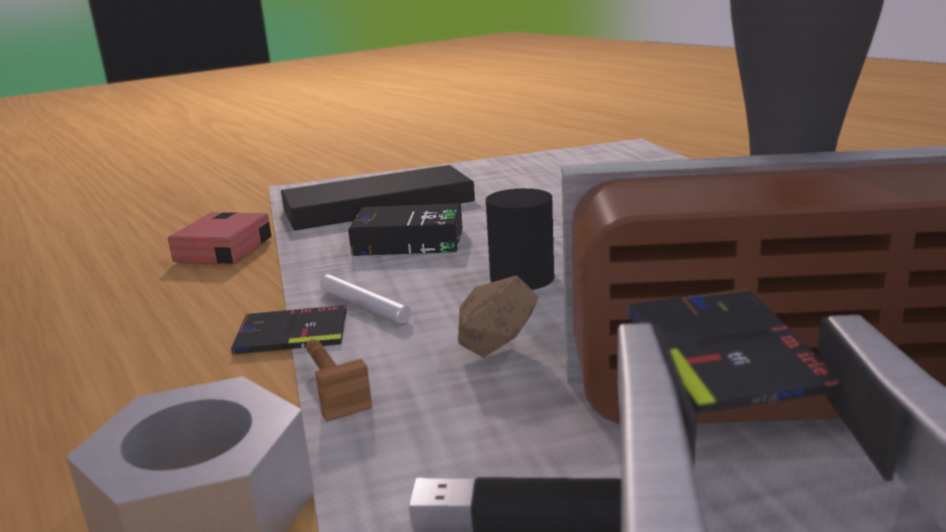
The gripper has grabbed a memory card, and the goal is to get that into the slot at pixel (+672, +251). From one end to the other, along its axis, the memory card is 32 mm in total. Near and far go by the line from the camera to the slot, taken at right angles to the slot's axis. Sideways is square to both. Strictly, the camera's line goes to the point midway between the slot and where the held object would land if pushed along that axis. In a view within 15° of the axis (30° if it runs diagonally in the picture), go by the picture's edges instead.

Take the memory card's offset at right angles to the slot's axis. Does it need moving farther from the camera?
No.

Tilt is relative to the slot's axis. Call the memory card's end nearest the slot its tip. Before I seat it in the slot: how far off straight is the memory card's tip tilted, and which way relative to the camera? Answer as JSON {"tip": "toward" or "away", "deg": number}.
{"tip": "toward", "deg": 10}

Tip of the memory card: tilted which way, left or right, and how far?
8° to the left
